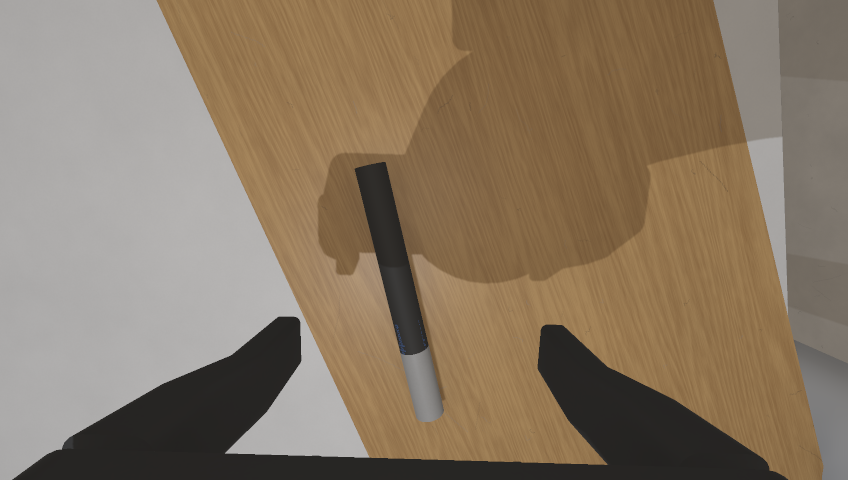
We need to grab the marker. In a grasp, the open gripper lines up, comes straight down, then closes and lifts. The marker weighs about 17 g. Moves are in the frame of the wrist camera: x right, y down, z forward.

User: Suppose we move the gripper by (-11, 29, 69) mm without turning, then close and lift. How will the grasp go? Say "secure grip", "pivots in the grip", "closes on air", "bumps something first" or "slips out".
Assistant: secure grip

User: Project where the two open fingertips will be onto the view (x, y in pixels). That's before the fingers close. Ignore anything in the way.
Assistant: (322, 359) and (480, 364)
